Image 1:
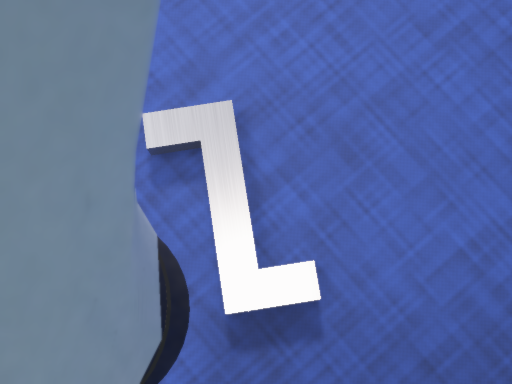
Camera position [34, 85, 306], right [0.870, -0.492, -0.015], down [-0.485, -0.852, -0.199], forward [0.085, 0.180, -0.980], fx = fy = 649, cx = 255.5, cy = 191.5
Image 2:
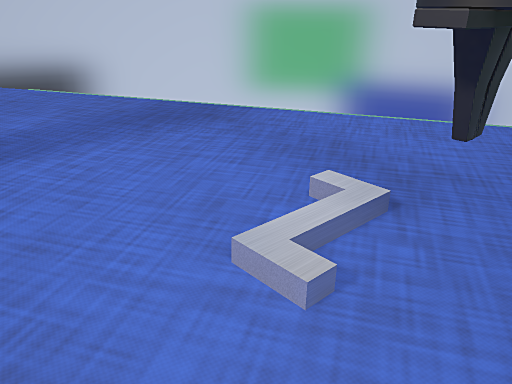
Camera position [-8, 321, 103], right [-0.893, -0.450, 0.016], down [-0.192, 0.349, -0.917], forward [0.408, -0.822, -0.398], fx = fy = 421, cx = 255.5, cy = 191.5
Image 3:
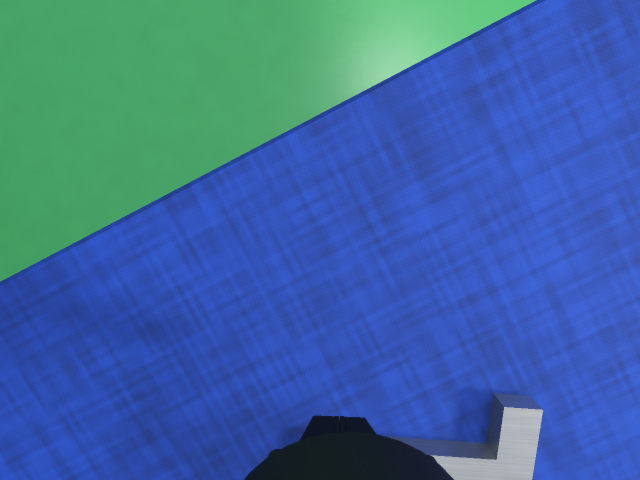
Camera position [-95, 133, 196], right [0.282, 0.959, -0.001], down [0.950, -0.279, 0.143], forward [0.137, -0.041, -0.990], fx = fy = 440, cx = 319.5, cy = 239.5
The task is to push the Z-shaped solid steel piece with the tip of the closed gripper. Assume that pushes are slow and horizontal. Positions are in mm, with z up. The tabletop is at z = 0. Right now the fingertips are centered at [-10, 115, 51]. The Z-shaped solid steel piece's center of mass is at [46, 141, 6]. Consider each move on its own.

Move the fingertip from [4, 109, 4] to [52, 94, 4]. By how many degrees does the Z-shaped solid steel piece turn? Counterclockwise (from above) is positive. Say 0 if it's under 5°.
28

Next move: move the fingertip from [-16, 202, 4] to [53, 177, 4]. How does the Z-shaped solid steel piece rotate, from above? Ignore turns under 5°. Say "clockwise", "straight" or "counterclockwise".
clockwise

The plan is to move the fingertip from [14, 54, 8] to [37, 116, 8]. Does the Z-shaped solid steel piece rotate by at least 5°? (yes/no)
no
